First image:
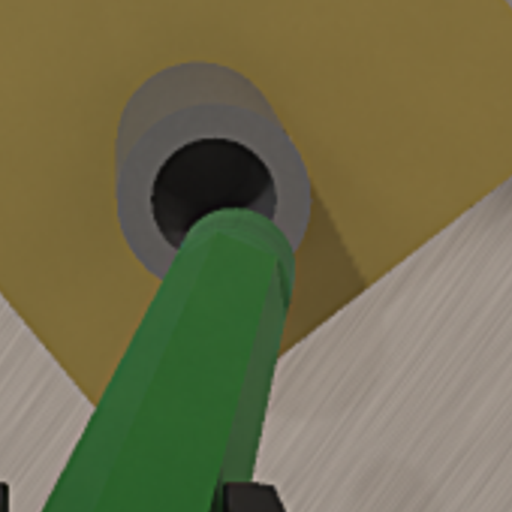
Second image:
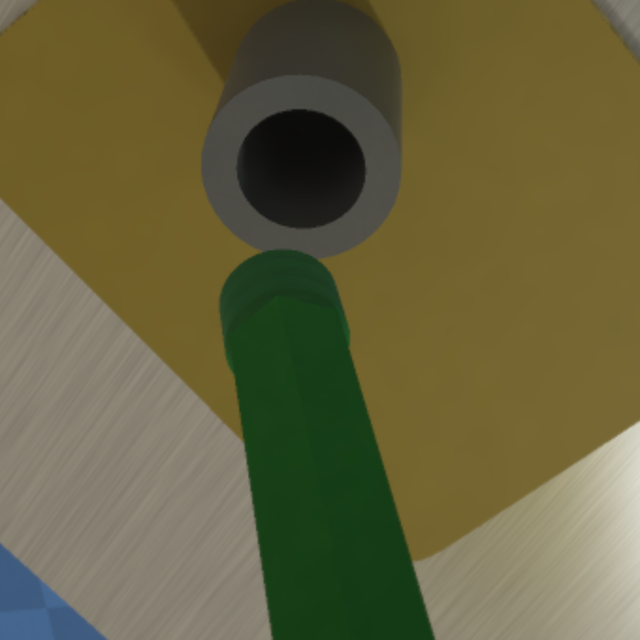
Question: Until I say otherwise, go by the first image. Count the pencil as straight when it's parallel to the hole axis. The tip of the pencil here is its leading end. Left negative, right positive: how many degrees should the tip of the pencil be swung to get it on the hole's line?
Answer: -11°
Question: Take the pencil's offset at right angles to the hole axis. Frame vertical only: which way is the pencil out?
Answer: Toward the top
